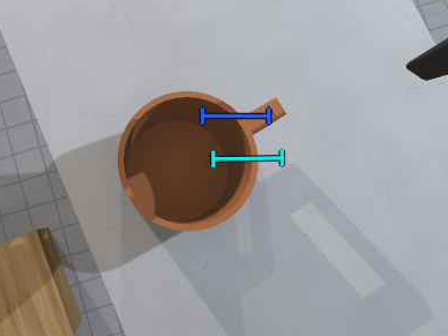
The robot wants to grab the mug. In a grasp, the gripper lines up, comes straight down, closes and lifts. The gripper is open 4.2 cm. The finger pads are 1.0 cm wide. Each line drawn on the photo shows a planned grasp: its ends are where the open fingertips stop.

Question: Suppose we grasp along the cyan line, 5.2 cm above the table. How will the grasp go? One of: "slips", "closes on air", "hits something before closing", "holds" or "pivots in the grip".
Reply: holds
